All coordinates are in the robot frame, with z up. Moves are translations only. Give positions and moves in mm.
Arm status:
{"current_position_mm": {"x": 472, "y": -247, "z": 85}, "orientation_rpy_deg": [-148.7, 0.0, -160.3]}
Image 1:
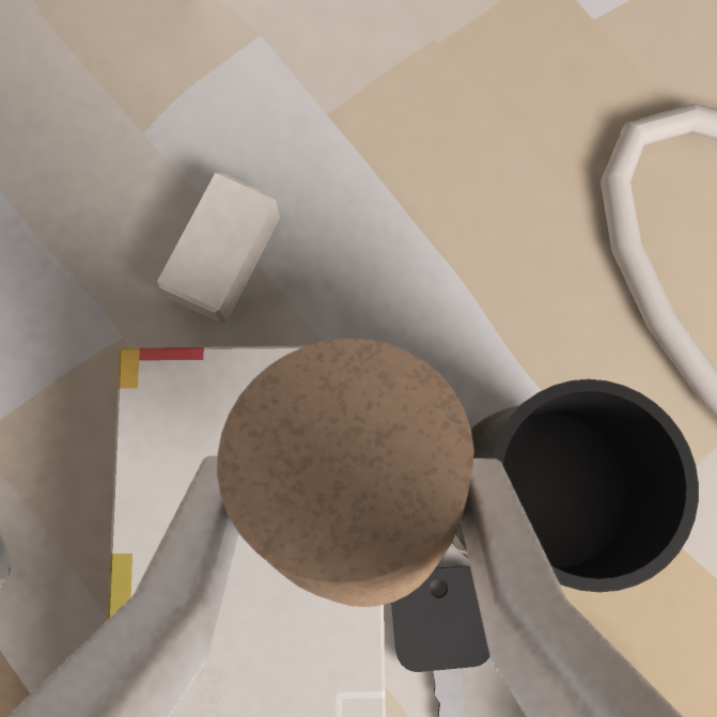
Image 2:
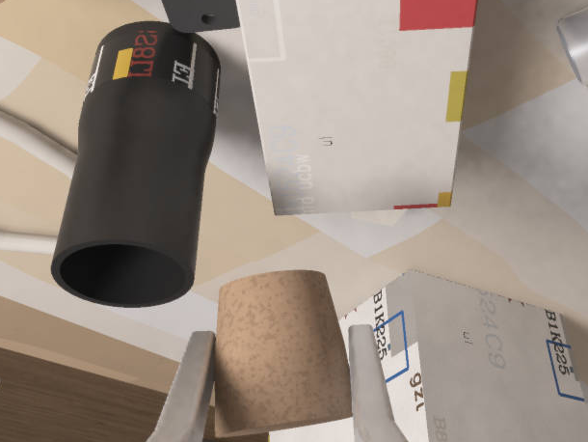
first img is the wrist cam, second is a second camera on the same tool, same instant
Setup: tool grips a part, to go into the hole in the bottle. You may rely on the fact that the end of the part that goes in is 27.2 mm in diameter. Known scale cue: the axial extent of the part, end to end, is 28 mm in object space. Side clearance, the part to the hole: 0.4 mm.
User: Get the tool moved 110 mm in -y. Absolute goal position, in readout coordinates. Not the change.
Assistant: {"x": 472, "y": -357, "z": 85}
